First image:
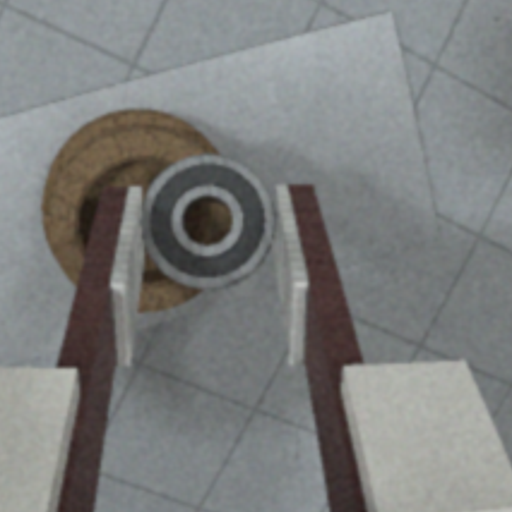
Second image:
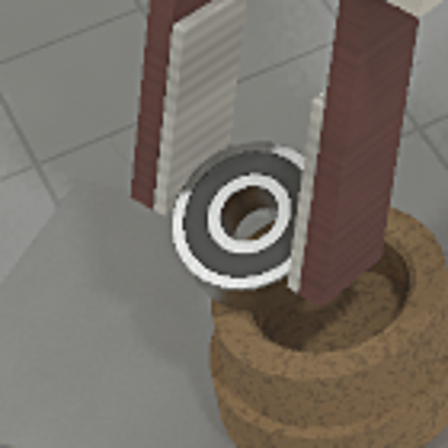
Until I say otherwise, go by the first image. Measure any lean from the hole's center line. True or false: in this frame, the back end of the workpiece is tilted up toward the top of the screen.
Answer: True
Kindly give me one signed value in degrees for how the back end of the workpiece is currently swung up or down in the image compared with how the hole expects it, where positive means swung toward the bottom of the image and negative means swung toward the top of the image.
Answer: -20.2°
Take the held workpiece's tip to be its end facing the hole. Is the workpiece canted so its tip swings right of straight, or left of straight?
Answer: Right
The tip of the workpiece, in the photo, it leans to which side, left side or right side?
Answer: right
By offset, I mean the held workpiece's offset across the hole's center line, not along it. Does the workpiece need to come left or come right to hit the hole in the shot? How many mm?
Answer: Left, 12 mm
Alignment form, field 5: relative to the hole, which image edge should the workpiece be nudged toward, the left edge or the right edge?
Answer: Left edge
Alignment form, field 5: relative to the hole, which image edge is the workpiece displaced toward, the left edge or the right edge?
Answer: Right edge
